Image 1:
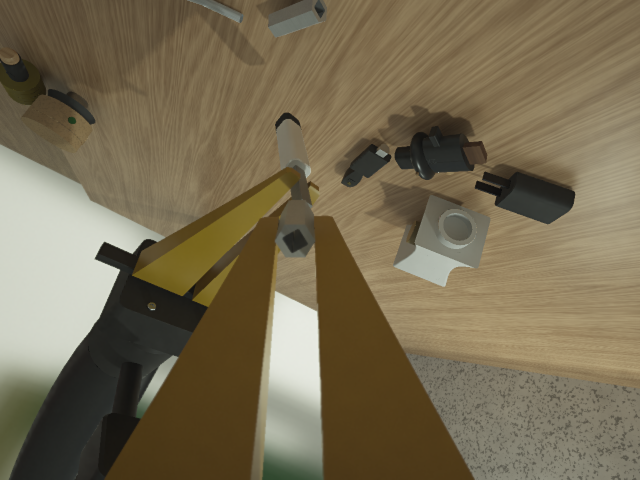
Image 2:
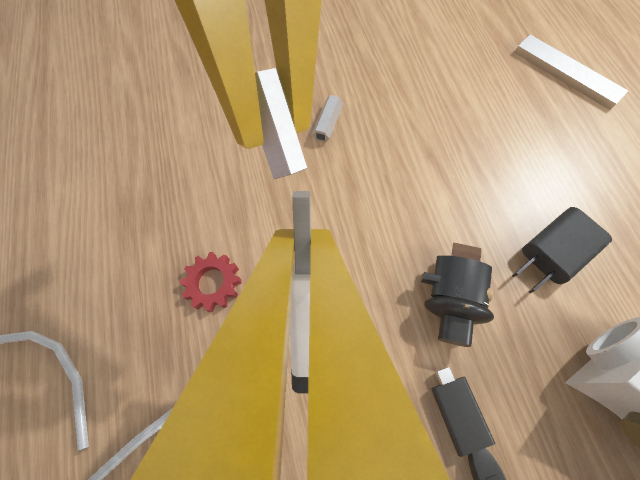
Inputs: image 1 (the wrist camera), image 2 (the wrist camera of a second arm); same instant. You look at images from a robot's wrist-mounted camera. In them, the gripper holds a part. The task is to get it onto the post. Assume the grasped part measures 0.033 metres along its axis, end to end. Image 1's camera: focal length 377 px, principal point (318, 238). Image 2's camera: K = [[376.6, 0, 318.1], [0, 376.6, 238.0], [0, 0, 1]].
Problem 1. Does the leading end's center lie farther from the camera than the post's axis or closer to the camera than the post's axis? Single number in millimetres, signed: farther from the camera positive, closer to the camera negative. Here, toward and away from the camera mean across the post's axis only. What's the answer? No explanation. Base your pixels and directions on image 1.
-2.7
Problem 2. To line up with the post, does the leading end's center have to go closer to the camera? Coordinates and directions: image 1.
no
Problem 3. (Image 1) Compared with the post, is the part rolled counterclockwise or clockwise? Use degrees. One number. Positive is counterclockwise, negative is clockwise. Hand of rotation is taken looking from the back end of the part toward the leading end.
-20
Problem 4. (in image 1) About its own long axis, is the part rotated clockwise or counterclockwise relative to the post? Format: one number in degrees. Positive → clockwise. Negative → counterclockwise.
20
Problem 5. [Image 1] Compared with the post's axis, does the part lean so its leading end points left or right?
right
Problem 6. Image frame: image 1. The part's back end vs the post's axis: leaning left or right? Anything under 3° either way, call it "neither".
left
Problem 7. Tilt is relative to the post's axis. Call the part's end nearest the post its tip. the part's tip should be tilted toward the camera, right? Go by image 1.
yes
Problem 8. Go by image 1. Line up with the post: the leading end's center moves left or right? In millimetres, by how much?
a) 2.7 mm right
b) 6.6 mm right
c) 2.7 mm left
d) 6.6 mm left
a
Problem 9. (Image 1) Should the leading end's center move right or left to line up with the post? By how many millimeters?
right, 2.7 mm
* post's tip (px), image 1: (302, 207)
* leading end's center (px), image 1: (297, 213)
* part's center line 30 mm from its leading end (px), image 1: (295, 238)
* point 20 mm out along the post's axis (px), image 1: (307, 235)
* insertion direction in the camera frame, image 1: [-0.14, -0.62, 0.77]
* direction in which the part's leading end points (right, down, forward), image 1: [-0.03, -0.34, 0.94]
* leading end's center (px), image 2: (289, 173)
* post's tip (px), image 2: (301, 194)
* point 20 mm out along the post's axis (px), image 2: (299, 137)
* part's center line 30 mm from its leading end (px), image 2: (260, 84)
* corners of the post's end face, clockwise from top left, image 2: (293, 191), (310, 191), (310, 197), (292, 197)
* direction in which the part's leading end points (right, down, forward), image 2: [0.30, 0.91, 0.28]
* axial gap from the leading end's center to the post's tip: 7.9 mm
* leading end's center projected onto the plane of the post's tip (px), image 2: (290, 194)
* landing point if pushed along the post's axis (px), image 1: (295, 203)
